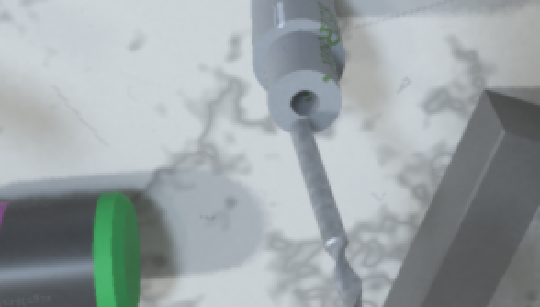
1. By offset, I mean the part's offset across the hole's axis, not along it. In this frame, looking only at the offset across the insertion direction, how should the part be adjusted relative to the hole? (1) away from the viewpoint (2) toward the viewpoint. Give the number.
2

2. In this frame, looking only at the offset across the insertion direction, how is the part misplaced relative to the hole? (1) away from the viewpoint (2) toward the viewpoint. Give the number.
1

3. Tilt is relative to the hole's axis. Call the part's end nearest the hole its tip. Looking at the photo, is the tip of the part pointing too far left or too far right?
It's pointing too far left.

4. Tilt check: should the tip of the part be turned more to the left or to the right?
right

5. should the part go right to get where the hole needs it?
yes

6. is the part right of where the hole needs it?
no

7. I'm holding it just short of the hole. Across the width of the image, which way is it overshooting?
To the left.

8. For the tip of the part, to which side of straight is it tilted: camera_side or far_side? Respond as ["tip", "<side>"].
["tip", "camera_side"]
